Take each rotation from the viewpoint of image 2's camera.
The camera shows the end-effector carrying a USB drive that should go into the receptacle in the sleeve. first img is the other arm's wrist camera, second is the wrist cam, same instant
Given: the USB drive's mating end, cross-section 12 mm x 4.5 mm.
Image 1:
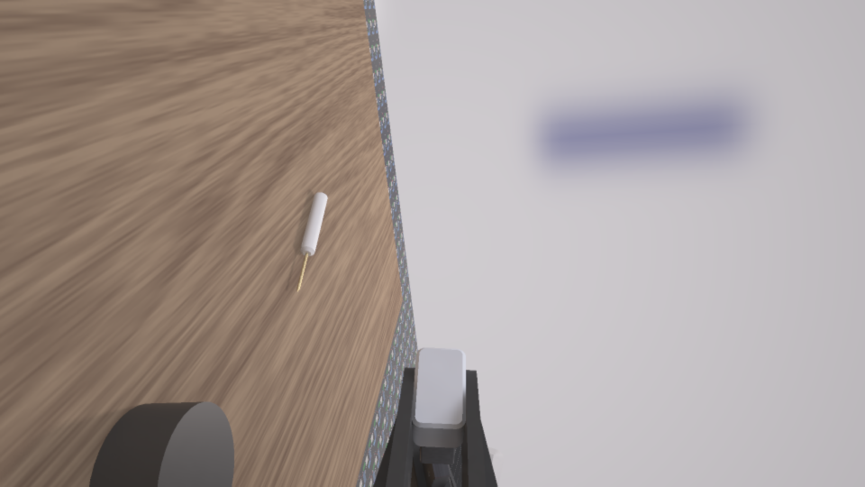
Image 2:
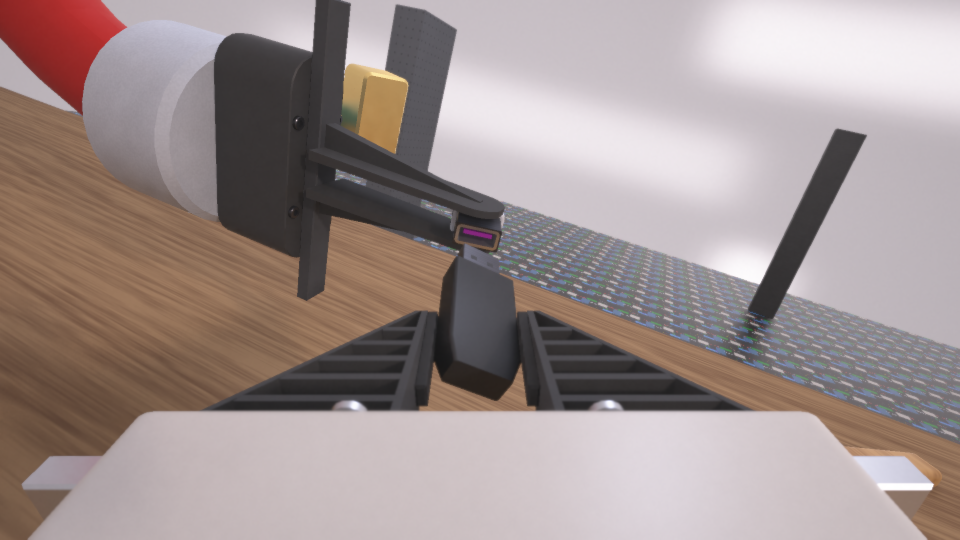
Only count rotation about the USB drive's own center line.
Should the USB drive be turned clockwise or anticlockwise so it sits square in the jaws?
anticlockwise
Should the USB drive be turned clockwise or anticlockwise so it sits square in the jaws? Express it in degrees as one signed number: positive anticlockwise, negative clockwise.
28.3
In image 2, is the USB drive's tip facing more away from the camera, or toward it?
away
